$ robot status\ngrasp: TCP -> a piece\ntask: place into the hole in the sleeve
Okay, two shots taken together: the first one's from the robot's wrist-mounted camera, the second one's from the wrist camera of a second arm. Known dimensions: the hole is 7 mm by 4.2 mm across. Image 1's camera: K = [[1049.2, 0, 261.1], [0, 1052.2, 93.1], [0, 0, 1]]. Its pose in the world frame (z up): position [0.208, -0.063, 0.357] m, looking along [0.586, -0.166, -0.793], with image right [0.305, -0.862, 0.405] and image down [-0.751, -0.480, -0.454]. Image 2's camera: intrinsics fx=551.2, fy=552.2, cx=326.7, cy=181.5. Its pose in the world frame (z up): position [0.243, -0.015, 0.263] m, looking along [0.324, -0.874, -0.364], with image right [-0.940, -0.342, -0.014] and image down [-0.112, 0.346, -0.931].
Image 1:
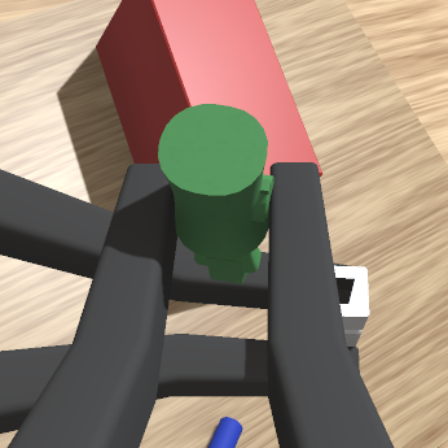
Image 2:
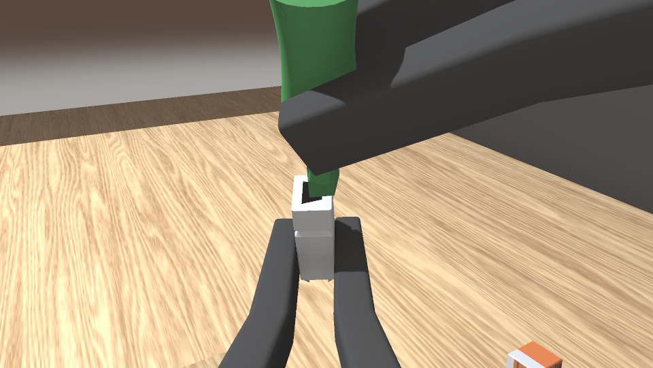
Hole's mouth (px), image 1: (333, 290)
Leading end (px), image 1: (229, 269)
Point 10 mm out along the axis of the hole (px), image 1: (341, 265)
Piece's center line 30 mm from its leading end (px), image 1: (216, 170)
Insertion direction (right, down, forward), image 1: [-0.06, 0.53, 0.85]
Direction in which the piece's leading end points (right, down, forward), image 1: [0.02, 0.51, 0.86]
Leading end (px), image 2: (325, 184)
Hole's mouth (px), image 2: (312, 192)
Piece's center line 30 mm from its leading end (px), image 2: (316, 21)
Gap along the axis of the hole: 16.8 mm
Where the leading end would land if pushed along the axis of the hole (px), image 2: (330, 251)
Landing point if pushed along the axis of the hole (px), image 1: (225, 311)

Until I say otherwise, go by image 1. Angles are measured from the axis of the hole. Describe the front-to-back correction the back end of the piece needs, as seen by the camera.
Leaning away from the camera

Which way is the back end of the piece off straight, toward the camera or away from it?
Toward the camera, by 2°.

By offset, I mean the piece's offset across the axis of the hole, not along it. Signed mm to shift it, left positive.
-15.4 mm

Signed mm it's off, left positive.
15.4 mm

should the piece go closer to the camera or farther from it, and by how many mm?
farther from the camera, 7.1 mm

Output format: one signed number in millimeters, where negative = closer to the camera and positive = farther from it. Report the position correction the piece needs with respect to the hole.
7.1

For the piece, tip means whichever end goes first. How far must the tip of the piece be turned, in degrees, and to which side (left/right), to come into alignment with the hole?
5 degrees, left

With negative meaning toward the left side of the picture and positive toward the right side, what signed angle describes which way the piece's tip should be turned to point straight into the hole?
-5°

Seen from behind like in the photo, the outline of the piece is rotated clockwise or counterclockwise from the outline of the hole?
clockwise
